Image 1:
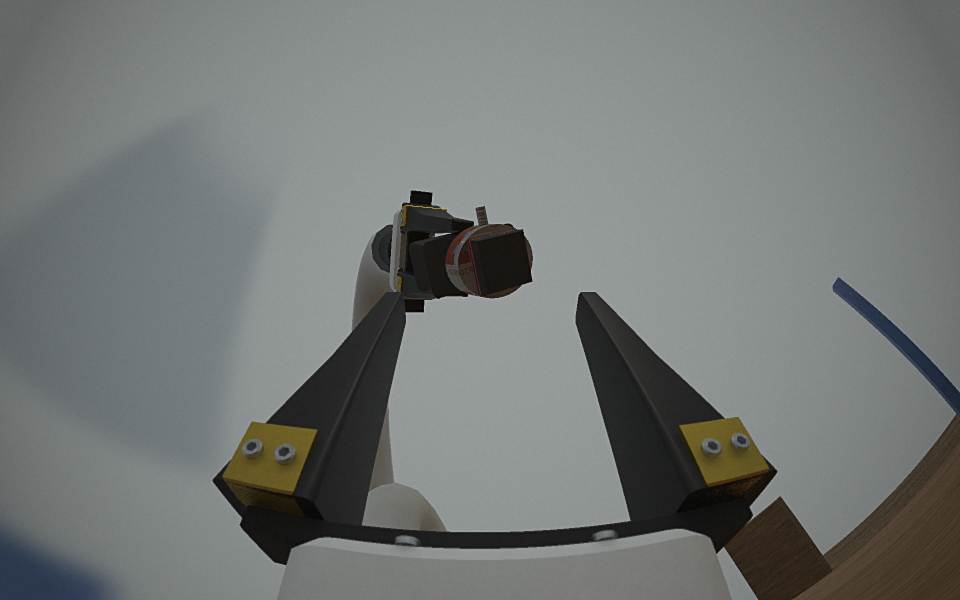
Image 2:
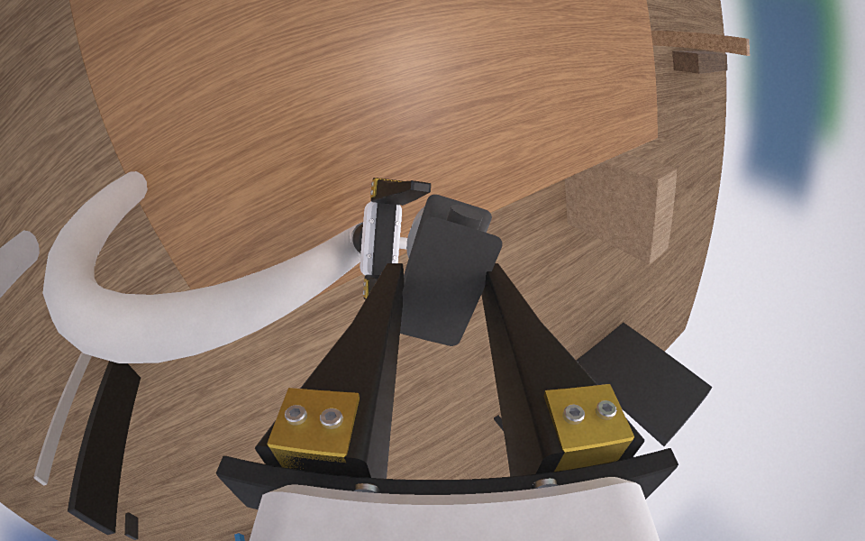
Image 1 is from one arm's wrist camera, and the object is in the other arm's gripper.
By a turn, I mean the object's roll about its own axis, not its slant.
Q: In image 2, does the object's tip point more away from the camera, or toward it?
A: away

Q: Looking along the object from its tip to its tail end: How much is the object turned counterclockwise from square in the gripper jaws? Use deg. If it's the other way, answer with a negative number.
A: 16.9

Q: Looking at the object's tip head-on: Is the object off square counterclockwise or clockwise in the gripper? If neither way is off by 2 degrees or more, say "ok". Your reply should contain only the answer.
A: counterclockwise

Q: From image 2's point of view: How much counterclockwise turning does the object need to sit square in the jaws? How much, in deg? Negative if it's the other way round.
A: 16.9

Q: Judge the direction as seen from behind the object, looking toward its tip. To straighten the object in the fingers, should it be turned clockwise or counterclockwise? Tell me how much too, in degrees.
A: counterclockwise, 16.9 degrees

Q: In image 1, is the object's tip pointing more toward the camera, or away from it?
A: toward
